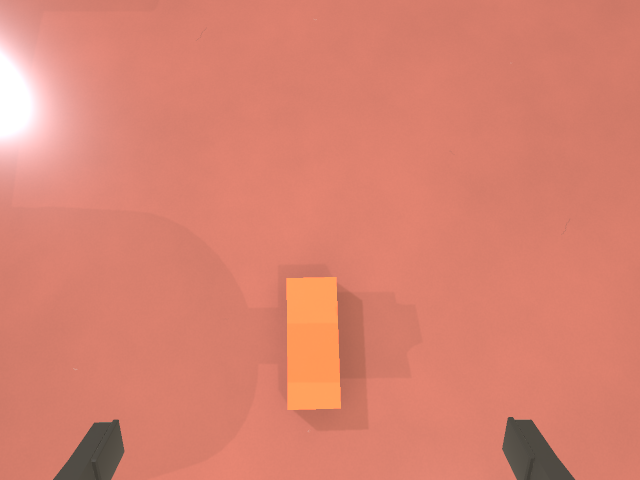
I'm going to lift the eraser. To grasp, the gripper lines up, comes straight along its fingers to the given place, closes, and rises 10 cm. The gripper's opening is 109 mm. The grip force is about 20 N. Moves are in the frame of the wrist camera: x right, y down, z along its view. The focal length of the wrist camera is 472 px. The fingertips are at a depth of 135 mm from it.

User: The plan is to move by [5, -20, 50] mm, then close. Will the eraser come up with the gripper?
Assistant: Yes

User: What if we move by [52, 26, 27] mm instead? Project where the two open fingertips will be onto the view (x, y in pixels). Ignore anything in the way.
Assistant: [306, 477] and [623, 474]

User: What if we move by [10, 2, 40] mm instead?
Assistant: [196, 397] and [490, 395]

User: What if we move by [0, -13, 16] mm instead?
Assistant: [143, 374] and [484, 372]
